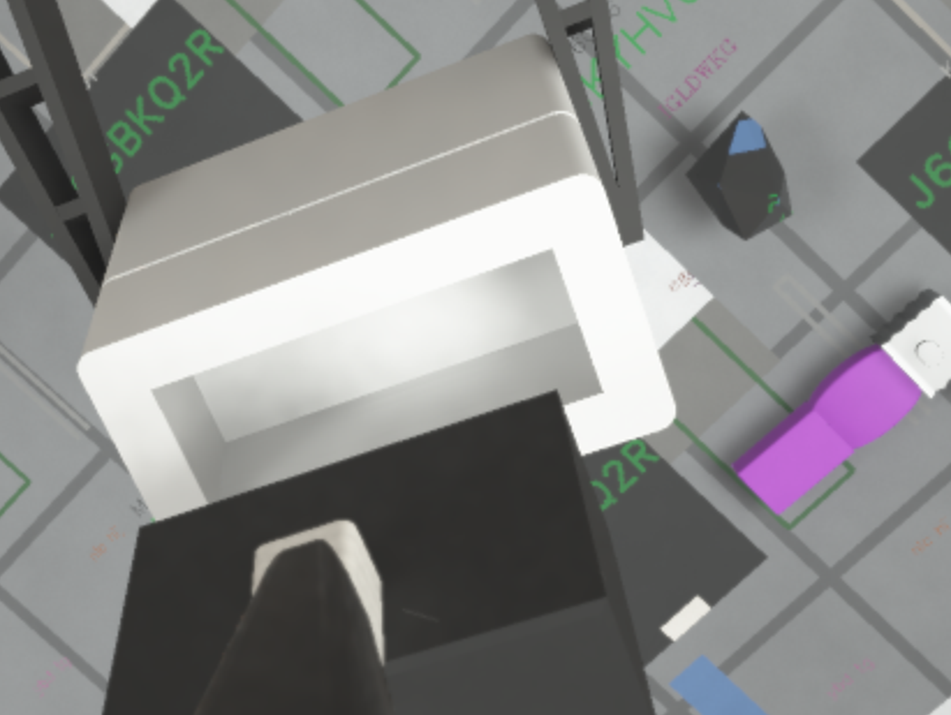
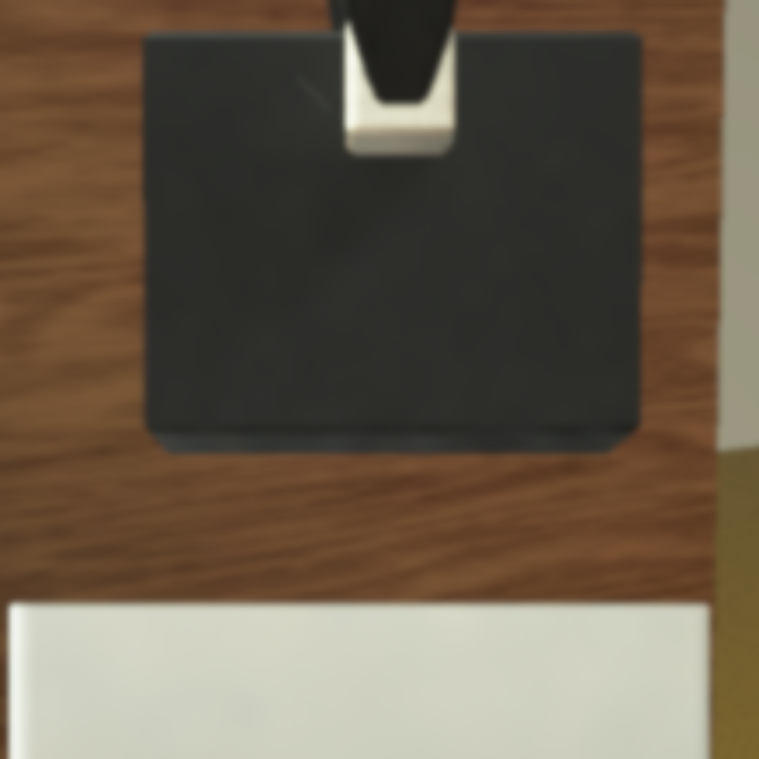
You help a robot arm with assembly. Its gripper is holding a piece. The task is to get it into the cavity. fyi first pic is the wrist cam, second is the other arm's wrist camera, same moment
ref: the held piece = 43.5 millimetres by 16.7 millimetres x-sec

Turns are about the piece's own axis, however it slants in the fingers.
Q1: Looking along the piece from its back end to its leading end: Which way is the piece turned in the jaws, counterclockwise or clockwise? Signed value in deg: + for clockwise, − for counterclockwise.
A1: 0
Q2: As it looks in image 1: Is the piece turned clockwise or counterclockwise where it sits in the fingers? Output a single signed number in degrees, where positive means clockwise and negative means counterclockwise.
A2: 0
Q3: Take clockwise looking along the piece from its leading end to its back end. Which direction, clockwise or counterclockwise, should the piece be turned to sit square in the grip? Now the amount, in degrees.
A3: 0°
